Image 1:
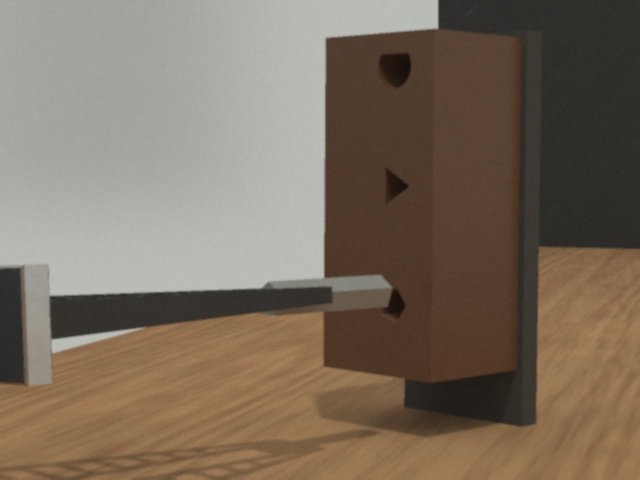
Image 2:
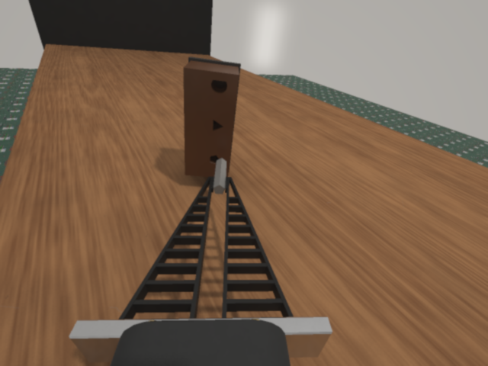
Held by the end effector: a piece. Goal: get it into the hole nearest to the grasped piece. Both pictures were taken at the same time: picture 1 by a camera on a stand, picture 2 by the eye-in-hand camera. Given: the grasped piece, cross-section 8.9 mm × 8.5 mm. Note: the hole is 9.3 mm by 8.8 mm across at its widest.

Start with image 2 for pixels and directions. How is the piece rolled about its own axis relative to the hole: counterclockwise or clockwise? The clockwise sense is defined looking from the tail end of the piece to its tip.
Counterclockwise
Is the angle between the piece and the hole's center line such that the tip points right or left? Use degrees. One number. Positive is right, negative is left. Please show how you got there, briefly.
Tip at [221, 162]
30 mm back along its center line: [219, 181]
If it were straight, that would be at [219, 181]
The difference has a component of 0.0 px left
At about 1.28 px/mm, that's 0.0 / 1.28 = 0.0 mm
Its tail end leans asin(0.0 / 30) = 0° that way
Answer: 0
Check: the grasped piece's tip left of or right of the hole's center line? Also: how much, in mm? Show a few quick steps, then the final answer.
Tip at [221, 162], hole at [214, 159]
Gap along the axis ≈ 12.4 mm
Pushed straight in, it lands at [221, 155]
Its miss has a component of 7.2 px right
Scale that way ≈ 1.07 px/mm
Offset = 7.2 / 1.07 = 6.7 mm
Answer: Right, 6.7 mm
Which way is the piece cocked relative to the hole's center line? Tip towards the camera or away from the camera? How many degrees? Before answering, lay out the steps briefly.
Tip at [221, 162]
30 mm back along its center line: [219, 181]
If it were straight, that would be at [219, 181]
The difference has a component of 0.3 px towards the camera
At about 1.04 px/mm, that's 0.3 / 1.04 = 0.3 mm
Its tail end leans asin(0.3 / 30) = 1° that way, so its tip points away from the camera
Answer: Away, 1°
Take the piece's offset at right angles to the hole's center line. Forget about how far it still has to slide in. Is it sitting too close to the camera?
Yes
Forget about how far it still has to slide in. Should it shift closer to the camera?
No
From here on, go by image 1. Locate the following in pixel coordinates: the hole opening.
[392, 304]
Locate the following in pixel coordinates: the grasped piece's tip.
[380, 292]
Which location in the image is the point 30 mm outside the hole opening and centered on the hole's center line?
[316, 311]
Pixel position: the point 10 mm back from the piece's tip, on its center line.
[354, 293]
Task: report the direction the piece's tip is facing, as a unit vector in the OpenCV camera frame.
[0.71, -0.02, 0.70]
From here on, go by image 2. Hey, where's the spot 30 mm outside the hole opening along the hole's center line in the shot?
[211, 177]
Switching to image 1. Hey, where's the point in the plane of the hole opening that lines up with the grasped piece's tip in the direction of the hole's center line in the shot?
[410, 289]
